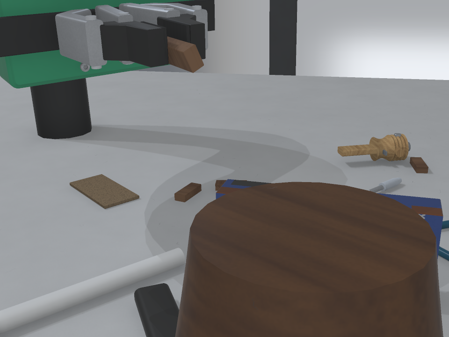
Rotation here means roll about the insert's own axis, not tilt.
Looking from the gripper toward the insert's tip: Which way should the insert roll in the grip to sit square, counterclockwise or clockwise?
Counterclockwise

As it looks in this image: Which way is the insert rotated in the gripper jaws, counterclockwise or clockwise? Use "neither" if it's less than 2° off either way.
Counterclockwise
